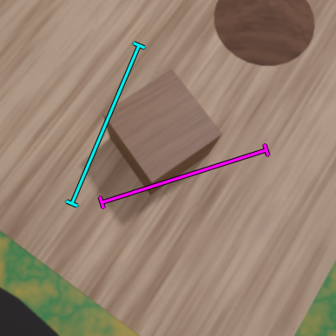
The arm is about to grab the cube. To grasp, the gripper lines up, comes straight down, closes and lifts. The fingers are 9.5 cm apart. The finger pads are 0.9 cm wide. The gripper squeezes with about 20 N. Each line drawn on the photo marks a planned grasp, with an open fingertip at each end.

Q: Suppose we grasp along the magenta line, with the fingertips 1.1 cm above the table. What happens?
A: It slips out as the fingers close.
